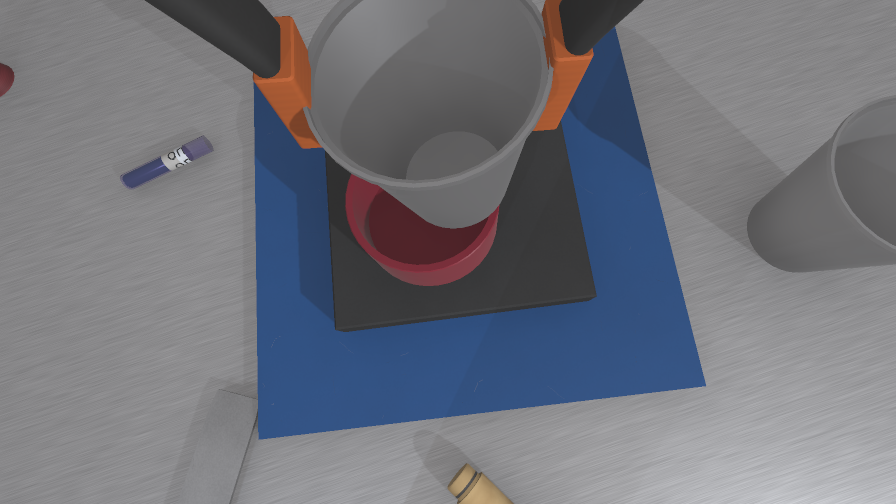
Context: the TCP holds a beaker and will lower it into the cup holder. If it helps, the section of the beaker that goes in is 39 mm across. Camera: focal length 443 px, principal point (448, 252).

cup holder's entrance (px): (421, 195)
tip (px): (455, 178)
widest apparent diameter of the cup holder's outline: 141 px
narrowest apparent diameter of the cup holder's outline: 131 px
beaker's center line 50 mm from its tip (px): (433, 104)
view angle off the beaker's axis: 24°
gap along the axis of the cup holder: 2.4 mm
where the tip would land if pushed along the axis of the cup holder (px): (455, 180)

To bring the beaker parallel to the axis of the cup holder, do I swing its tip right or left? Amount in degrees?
left, 4°

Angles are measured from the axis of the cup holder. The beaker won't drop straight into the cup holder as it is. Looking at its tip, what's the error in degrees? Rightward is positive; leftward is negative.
+4°

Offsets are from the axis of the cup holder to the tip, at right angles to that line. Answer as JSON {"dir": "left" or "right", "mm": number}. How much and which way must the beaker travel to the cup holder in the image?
{"dir": "left", "mm": 13.8}

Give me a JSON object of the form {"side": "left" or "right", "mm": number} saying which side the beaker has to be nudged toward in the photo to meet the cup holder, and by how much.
{"side": "left", "mm": 13.8}

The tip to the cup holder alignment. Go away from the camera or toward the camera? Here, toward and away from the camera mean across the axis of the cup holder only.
toward
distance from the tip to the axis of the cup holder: 14.1 mm
